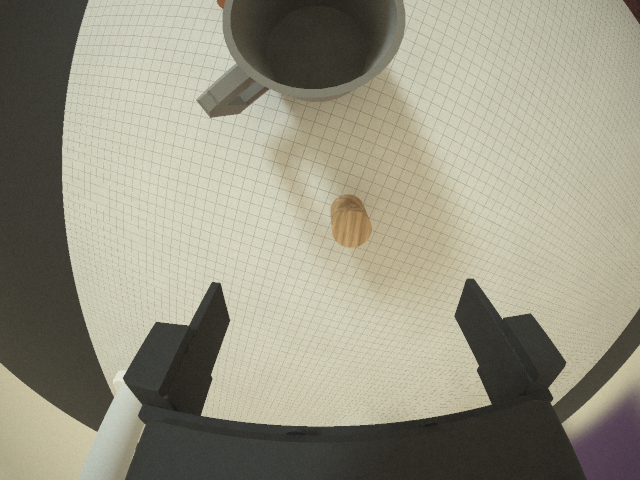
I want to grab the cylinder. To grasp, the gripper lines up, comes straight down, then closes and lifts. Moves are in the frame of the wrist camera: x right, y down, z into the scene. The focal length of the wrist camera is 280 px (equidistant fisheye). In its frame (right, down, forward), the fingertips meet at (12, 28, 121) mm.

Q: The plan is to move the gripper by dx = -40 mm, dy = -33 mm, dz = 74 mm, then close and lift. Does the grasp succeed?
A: No

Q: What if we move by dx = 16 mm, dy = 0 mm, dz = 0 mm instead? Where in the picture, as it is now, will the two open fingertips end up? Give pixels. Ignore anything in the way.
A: (260, 303) and (486, 295)

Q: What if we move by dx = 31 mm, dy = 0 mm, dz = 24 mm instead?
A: (296, 294) and (484, 287)

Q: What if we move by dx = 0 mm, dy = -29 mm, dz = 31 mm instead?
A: (242, 238) and (436, 237)

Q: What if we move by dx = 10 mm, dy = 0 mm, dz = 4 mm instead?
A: (249, 300) and (472, 294)

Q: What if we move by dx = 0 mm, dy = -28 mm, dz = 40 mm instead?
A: (246, 240) and (430, 239)

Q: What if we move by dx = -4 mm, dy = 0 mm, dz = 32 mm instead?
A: (237, 289) and (428, 287)

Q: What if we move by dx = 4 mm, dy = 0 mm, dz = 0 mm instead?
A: (233, 302) and (466, 297)

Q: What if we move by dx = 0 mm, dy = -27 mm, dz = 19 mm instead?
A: (236, 242) and (445, 240)
